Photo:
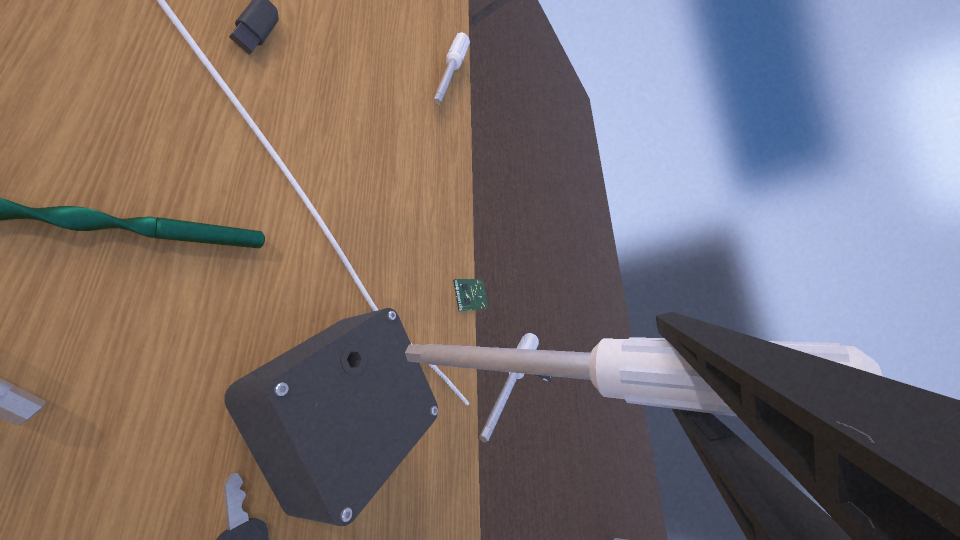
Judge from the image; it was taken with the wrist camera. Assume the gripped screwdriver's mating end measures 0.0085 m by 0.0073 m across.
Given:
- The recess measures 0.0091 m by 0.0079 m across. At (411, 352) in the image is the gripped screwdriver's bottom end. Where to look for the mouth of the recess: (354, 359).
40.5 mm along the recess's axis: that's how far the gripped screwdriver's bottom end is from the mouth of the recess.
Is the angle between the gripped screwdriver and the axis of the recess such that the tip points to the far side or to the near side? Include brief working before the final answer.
Tip at (411, 352)
50 mm back along its center line: (507, 360)
If it were straight, that would be at (508, 337)
The difference has a component of 2.7 px to the near side
At about 1.33 px/mm, that's 2.7 / 1.33 = 2.0 mm
Its rear end leans asin(2.0 / 50) = 2° that way, so its tip points to the far side
=> far side

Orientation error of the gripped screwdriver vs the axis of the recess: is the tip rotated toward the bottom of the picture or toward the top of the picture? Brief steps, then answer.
Tip at (411, 352)
50 mm back along its center line: (507, 360)
If it were straight, that would be at (508, 337)
The difference has a component of 21.9 px toward the bottom of the picture
At about 2.76 px/mm, that's 21.9 / 2.76 = 7.9 mm
Its rear end leans asin(7.9 / 50) = 9° that way, so its tip points toward the top of the picture
=> up

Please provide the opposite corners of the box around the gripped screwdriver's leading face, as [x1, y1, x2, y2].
[405, 345, 416, 360]

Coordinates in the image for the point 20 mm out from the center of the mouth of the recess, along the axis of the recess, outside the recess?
(381, 355)

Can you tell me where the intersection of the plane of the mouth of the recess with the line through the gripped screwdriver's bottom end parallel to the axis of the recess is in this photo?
(351, 362)
